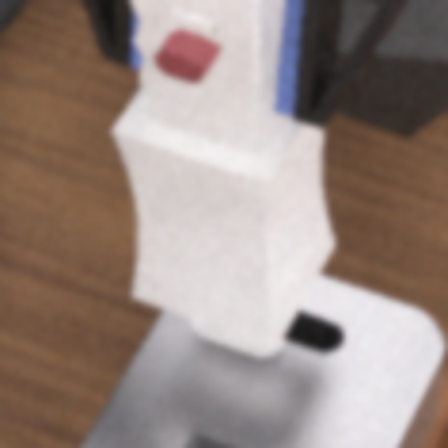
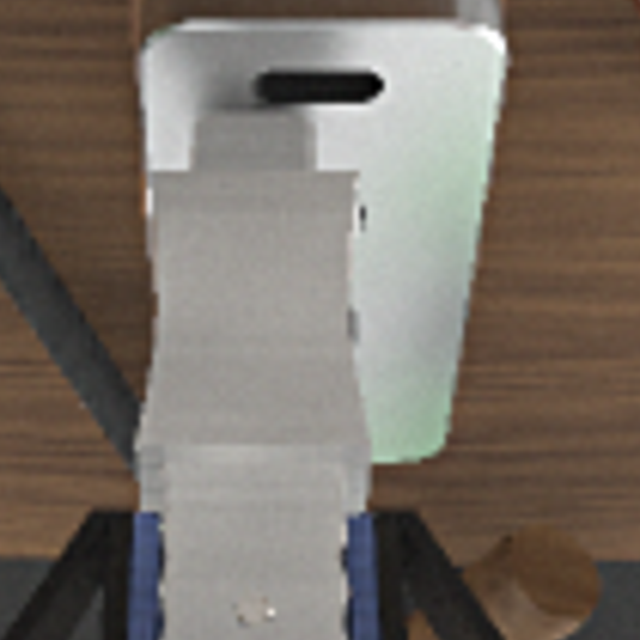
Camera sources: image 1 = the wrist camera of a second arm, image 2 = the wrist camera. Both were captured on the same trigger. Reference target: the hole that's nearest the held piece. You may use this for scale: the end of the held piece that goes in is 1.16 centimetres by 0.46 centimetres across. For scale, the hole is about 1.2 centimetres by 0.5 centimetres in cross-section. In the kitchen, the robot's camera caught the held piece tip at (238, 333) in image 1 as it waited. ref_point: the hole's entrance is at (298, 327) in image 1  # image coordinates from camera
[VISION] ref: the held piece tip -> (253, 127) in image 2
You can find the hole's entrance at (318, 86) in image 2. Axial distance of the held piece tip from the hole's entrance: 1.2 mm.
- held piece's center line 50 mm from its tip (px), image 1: (220, 26)
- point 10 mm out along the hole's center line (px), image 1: (296, 276)
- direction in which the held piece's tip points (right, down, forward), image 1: [0.04, 0.63, 0.78]
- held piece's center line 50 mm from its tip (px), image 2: (253, 617)
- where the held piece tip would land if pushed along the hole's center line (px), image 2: (253, 116)
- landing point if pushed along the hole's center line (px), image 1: (238, 339)
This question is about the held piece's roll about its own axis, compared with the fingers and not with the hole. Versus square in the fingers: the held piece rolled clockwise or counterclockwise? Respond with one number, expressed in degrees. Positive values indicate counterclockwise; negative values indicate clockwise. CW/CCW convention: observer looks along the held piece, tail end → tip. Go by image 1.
0
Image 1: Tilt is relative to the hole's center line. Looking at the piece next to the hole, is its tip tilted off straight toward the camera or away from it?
Its tip is tilted off toward the camera.
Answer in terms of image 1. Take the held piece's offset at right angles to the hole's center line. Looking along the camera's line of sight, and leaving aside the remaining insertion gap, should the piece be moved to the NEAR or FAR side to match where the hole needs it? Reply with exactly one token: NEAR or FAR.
FAR
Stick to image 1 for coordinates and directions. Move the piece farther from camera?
Yes
